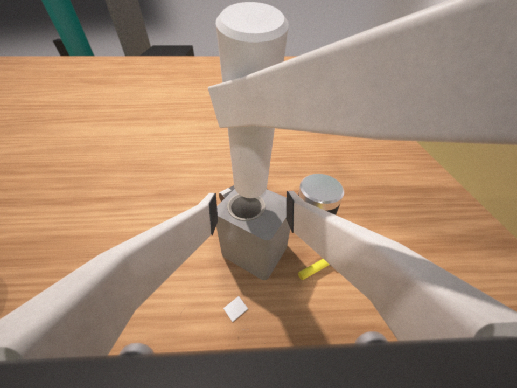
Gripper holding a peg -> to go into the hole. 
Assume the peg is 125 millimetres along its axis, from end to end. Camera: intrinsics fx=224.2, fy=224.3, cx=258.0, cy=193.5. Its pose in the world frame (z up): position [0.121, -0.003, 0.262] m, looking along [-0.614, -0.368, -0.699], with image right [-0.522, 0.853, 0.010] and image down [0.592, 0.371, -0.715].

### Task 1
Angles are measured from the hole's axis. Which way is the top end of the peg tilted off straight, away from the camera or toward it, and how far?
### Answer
Toward the camera, 16.5 degrees
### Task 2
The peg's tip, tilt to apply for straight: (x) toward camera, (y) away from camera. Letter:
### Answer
x
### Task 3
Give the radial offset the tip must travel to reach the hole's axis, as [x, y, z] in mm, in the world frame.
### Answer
[3.3, -3.1, 0.0]
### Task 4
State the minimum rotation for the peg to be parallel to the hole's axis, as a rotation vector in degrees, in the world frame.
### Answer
[10, -13, 0]
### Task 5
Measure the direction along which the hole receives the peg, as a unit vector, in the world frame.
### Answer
[0.00, 0.00, -1.00]
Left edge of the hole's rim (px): (230, 205)
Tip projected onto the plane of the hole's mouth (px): (251, 204)
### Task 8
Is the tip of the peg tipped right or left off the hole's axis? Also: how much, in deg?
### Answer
Left, 0.7°
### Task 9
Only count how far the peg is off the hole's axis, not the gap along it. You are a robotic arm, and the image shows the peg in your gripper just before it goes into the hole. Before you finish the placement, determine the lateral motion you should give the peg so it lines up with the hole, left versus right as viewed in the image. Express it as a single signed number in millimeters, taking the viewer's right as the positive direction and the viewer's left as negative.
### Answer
-4.4 mm
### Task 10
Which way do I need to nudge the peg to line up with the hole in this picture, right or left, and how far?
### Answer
Left, 4.4 mm
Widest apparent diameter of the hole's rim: 31 px
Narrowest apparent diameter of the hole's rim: 23 px
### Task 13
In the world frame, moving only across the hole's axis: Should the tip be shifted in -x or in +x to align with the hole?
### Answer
+x
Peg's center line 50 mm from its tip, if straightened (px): (249, 132)
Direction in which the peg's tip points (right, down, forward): [-0.04, 0.49, 0.87]
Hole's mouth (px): (246, 205)
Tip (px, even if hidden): (250, 184)
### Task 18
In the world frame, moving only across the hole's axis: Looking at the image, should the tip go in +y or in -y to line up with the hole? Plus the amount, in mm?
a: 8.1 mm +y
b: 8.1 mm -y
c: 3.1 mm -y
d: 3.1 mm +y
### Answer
c
